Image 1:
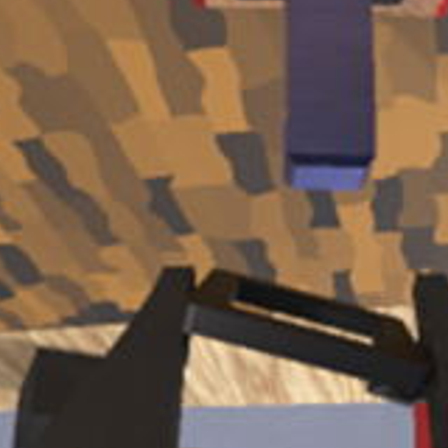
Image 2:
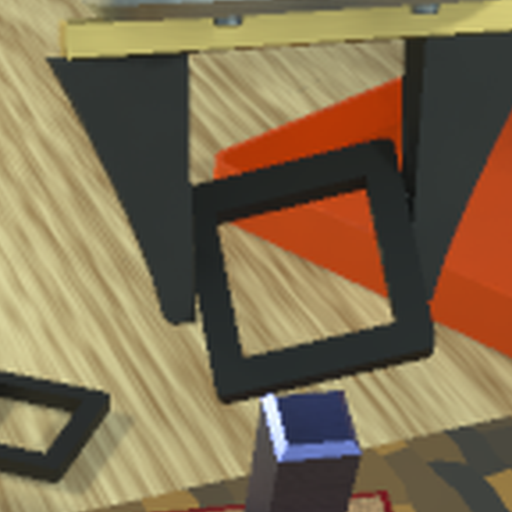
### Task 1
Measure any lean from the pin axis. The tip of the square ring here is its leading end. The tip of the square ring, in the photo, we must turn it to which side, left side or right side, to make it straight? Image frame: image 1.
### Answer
left
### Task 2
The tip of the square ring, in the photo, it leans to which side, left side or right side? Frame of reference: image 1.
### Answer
right
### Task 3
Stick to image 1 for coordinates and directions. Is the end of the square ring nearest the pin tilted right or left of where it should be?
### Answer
right
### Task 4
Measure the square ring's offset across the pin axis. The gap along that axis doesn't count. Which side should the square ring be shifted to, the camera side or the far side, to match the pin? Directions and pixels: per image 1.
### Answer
The far side, 8.8 mm.
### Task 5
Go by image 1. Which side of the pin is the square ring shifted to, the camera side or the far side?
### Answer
The camera side, 8.8 mm.
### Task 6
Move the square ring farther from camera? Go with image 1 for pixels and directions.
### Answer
Yes
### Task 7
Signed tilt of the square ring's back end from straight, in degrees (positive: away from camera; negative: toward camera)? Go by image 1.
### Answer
+21°
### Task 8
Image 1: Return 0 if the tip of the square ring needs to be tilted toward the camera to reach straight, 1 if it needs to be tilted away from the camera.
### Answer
1
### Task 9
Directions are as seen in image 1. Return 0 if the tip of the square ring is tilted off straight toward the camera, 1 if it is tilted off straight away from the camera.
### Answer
0
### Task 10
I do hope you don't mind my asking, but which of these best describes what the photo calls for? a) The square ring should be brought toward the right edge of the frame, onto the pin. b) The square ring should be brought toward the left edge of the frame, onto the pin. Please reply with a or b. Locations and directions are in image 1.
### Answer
a
